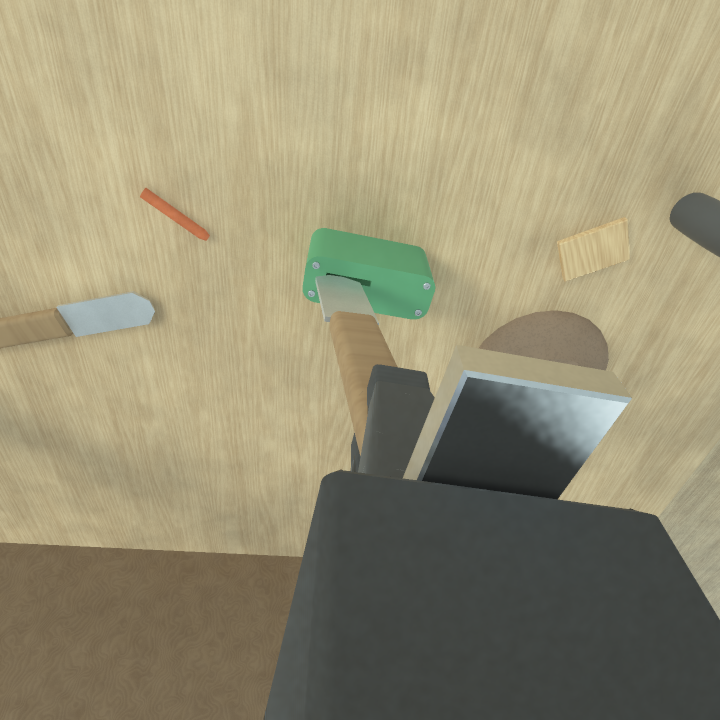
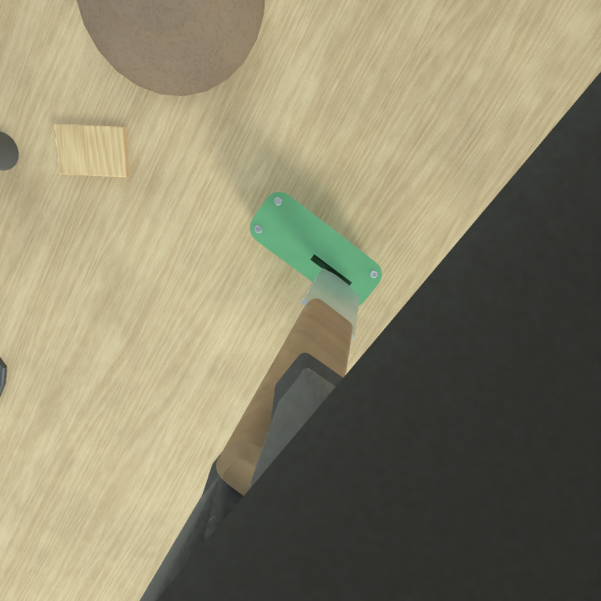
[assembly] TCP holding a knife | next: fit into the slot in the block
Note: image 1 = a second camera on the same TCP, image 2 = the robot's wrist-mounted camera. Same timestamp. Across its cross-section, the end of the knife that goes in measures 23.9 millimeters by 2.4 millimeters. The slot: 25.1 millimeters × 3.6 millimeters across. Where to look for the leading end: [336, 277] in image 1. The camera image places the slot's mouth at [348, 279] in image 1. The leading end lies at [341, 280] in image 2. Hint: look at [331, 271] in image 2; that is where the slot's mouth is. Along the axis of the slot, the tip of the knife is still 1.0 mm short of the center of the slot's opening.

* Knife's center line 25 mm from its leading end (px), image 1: [341, 292]
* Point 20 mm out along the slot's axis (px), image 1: [348, 297]
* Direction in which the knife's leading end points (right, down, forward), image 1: [-0.15, -0.49, 0.86]
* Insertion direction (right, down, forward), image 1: [0.00, -0.60, 0.80]
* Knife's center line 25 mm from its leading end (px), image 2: [336, 293]
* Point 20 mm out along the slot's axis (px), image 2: [334, 278]
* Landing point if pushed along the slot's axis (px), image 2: [340, 280]
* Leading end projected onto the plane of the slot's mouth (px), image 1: [336, 276]

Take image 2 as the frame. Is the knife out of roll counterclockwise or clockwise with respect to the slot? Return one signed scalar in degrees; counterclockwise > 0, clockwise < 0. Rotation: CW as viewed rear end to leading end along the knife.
0

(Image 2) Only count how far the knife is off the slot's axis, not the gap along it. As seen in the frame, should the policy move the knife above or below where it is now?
Above

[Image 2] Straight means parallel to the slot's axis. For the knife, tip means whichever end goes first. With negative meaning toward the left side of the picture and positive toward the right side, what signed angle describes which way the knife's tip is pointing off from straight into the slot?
+11°

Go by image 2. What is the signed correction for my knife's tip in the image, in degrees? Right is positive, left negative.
-11°

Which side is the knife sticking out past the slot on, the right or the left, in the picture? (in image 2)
right

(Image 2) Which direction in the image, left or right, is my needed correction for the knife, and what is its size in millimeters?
Left, 5.2 mm

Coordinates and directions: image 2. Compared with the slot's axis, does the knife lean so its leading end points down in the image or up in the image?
Up

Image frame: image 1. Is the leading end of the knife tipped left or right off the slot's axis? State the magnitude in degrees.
8° left

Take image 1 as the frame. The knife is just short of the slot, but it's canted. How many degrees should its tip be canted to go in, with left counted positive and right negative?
-8°

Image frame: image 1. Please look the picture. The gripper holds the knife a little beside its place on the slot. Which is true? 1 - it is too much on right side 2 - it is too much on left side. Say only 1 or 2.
2

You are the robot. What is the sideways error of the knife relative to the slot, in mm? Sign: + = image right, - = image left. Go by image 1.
-6.8 mm

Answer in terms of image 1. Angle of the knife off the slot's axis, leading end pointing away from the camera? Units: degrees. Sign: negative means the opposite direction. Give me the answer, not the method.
8

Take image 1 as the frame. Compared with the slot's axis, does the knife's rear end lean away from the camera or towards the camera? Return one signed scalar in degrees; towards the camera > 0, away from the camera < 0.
8
